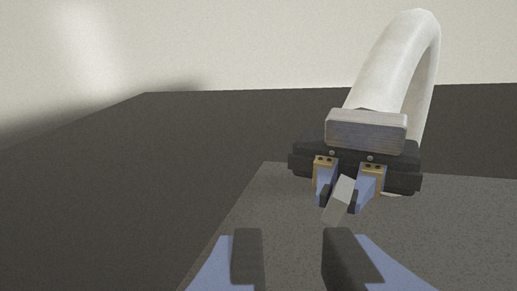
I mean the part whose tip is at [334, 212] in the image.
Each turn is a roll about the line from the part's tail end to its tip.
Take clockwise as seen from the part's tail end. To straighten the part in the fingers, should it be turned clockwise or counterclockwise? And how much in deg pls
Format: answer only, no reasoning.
clockwise, 18°
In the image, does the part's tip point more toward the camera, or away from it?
toward
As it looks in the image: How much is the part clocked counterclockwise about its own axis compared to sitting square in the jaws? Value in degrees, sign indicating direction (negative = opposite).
-18
